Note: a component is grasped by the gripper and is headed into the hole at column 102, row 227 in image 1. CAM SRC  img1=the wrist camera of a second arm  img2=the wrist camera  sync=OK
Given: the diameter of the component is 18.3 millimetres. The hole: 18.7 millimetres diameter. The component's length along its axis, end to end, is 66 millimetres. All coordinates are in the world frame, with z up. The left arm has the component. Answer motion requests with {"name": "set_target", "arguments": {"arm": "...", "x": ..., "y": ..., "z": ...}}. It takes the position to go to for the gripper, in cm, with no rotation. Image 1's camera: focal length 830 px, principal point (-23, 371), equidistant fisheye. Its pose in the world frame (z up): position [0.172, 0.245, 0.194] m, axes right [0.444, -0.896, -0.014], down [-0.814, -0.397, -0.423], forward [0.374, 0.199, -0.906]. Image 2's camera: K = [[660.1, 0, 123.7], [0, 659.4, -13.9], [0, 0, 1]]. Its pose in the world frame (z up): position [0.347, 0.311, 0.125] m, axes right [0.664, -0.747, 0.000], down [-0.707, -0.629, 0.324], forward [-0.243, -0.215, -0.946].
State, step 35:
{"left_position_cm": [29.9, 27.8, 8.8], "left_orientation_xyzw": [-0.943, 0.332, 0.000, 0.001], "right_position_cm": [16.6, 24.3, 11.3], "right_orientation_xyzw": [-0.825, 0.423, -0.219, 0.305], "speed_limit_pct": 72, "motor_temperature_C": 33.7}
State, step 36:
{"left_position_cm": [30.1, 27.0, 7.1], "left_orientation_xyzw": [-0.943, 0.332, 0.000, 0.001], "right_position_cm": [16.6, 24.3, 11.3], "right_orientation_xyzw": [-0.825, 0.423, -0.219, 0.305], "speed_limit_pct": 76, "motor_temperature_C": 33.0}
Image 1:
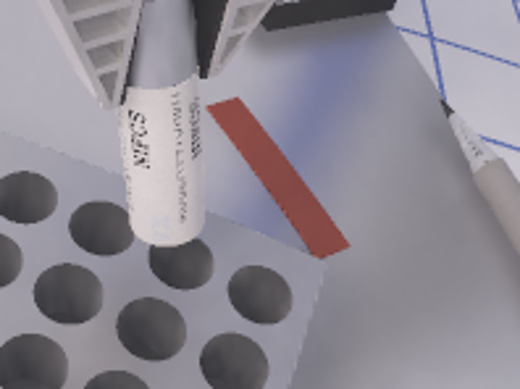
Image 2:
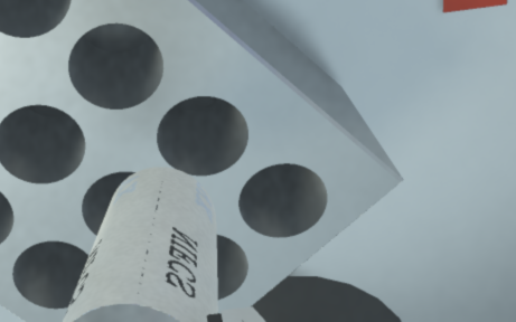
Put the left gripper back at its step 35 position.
{"name": "set_target", "arguments": {"arm": "left", "x": 29.9, "y": 27.8, "z": 8.8}}

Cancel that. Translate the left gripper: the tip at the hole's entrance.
{"name": "set_target", "arguments": {"arm": "left", "x": 30.8, "y": 28.7, "z": 4.7}}
